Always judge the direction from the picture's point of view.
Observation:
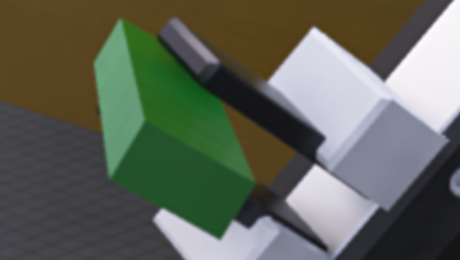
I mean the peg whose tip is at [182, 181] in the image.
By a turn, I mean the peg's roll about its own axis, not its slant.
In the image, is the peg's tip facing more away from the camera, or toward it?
Toward
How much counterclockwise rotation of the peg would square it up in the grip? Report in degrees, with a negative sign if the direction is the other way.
-8.7
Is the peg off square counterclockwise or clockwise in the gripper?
Counterclockwise
